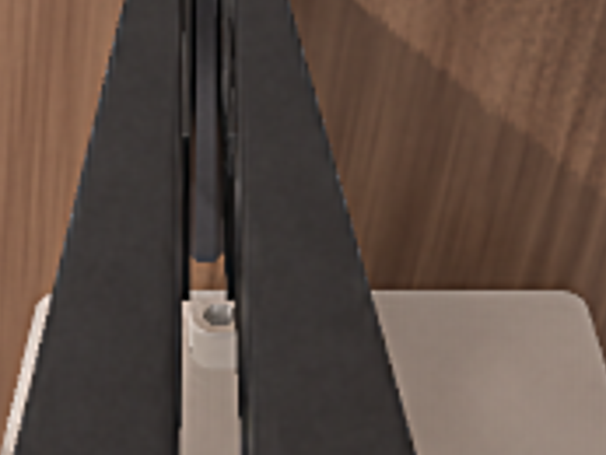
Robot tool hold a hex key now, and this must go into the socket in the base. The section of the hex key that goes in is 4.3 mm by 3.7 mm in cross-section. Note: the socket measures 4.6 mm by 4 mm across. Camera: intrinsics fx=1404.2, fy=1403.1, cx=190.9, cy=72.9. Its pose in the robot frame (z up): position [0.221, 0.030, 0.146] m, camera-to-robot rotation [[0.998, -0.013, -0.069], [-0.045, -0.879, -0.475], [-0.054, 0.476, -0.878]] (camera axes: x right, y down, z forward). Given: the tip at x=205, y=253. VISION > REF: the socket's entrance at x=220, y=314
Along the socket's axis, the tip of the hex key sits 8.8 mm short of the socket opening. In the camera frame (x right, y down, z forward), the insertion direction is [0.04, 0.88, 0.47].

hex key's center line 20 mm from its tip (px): x=205, y=106
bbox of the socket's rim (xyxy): [202, 304, 238, 325]
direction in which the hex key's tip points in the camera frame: [0.00, 0.88, 0.48]
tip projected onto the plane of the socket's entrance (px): x=208, y=313
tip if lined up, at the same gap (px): x=217, y=254
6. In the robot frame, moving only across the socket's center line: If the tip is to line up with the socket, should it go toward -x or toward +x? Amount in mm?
1 mm +x
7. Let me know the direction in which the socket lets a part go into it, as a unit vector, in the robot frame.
[0.00, -1.00, 0.00]
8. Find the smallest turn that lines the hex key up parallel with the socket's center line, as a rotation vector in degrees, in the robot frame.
[0, 0, 2]
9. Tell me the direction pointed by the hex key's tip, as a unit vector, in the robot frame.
[-0.04, -1.00, 0.00]
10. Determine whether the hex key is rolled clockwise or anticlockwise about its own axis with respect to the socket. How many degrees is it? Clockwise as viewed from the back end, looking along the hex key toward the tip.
Unclear from this view: probably between 7° clockwise and 29° anticlockwise. I'd look again from closer, or from another side.
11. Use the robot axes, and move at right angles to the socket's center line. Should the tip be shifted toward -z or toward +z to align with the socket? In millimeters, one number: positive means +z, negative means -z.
0
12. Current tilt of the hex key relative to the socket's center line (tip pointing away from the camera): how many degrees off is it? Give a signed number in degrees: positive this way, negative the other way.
0
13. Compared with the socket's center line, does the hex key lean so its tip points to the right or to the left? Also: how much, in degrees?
2° left
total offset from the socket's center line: 1 mm
